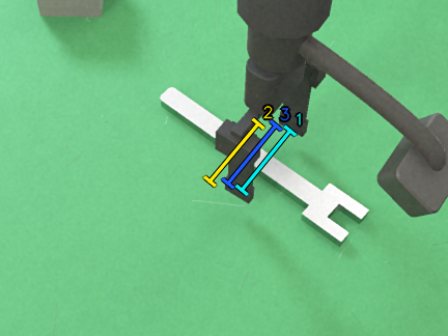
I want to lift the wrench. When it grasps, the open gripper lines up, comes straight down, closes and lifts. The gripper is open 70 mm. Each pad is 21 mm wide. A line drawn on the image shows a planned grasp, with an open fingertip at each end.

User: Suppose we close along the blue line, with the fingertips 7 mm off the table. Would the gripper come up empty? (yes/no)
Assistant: no
